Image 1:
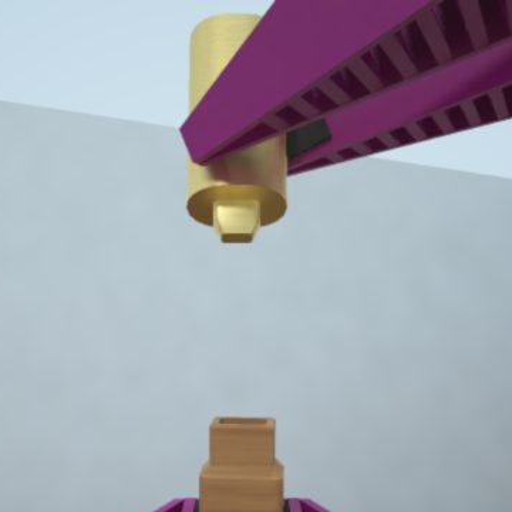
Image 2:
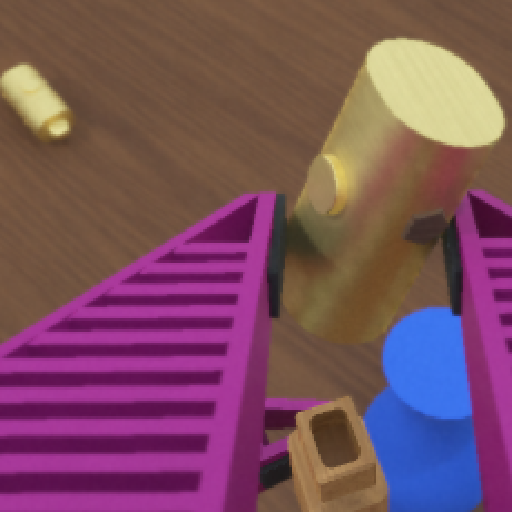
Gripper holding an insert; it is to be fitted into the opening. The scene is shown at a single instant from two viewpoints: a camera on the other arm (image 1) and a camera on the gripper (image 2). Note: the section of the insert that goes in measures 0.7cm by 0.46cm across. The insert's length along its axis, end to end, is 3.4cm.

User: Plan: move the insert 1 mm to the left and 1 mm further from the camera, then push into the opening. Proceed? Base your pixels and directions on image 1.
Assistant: Not yet. That move goes the wrong way. Swing the insert's back end 24.5 degrees nearer to the camera, pivoting on its leading end. Twist it 2.8 degrees clockwise, as seen from its back end. Move the insert 1 mm to the right and 1 mm further from the camera. Then push it straight in.

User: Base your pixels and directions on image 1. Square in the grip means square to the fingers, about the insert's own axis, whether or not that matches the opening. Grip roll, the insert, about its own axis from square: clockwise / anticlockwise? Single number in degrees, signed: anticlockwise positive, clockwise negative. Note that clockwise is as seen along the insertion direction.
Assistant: 23.5

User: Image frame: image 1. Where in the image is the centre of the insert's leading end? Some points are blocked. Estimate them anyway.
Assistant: (236, 238)

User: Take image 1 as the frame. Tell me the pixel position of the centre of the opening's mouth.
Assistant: (243, 421)

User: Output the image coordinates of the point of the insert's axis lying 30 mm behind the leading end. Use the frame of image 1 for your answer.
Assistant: (236, 66)

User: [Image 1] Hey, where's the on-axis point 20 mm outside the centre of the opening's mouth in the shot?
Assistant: (244, 291)

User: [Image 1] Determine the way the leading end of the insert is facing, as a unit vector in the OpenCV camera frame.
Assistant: [0.00, 0.97, -0.25]

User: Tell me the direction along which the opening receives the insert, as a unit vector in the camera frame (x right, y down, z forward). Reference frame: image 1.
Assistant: [-0.01, 0.98, 0.17]

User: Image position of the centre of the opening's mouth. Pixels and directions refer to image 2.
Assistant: (334, 437)

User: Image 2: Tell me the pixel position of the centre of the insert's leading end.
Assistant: (315, 316)

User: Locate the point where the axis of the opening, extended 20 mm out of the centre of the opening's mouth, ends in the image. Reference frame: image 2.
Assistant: (328, 359)

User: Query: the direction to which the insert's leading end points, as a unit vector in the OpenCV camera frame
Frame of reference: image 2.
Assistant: [-0.33, 0.76, 0.56]

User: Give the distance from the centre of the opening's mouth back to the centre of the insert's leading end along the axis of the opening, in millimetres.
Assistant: 28 mm

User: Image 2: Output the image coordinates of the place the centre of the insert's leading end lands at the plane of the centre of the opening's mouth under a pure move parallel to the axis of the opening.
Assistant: (326, 430)

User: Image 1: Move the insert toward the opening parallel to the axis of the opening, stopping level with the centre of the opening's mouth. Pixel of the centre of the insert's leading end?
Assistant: (234, 421)
